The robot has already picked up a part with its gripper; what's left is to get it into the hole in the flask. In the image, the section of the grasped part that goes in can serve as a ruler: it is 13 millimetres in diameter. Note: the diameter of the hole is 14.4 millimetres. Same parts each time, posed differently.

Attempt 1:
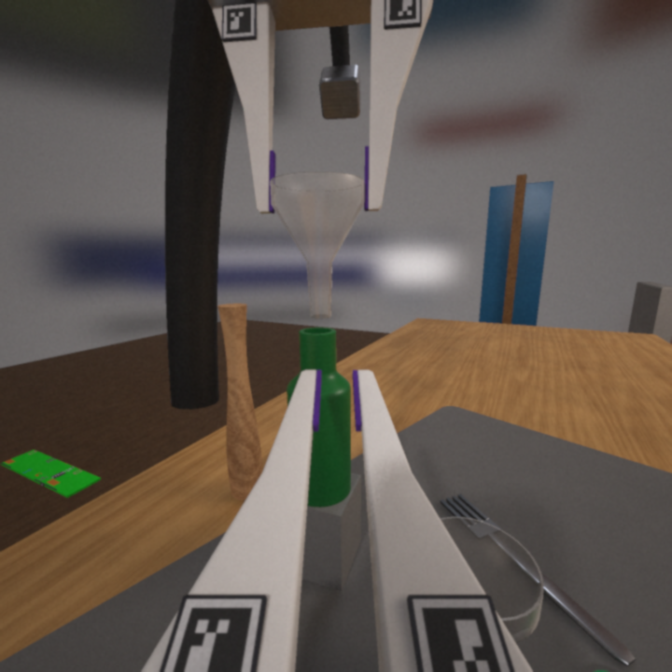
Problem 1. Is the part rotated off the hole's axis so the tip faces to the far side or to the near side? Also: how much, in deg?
0 deg

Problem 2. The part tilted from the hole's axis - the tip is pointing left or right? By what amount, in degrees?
0 deg

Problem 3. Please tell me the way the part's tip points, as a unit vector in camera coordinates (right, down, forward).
[0.01, 0.97, 0.23]

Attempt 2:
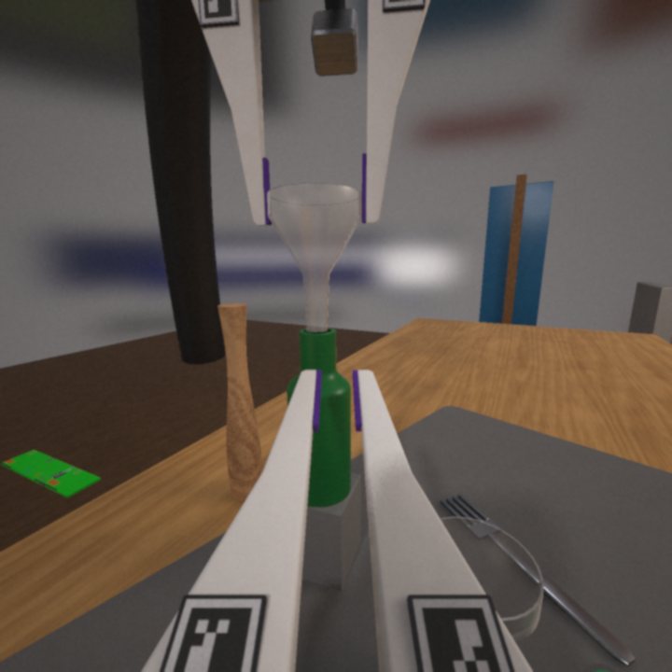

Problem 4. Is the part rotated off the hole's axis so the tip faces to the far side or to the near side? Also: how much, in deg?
near side, 3 deg

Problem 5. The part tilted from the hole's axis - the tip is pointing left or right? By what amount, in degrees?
left, 1 deg

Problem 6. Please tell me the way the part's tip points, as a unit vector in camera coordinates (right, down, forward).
[0.00, 0.99, 0.17]
